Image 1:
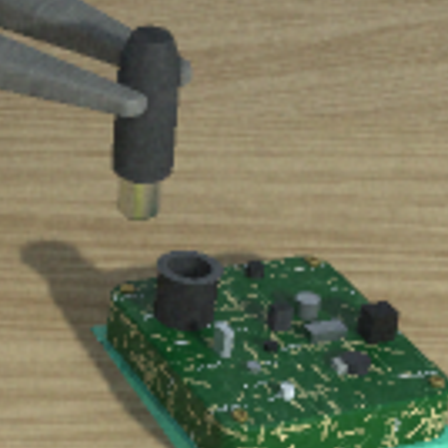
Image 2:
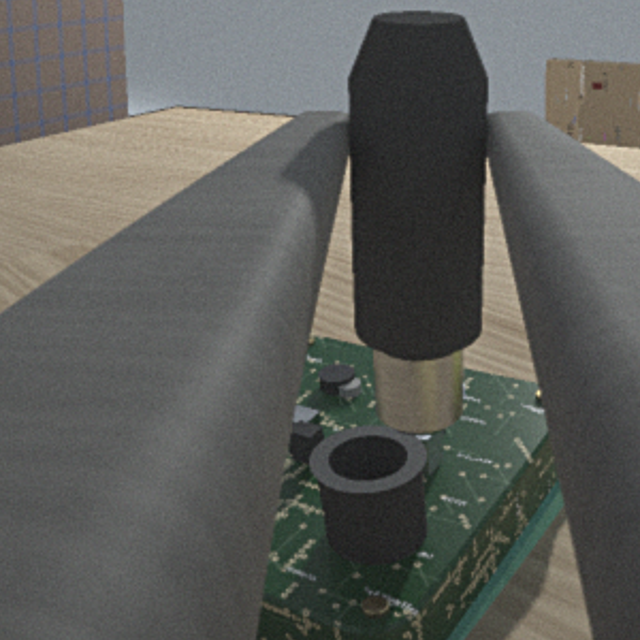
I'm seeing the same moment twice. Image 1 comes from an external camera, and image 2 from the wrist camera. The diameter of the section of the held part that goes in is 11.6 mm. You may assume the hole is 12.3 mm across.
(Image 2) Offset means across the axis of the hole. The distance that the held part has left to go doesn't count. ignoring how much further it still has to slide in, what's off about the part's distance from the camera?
it's too close
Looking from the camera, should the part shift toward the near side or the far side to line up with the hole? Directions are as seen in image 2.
Far side
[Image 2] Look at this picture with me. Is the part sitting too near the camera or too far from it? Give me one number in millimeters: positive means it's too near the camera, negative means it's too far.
+13 mm
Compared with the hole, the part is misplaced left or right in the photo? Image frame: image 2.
Right
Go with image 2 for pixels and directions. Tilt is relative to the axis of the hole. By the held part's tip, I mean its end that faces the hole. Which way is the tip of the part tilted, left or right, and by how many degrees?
Left, 3 degrees
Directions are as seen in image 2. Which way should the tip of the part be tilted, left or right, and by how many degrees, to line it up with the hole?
Right, 3 degrees
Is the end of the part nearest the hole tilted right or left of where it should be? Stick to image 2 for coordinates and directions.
left
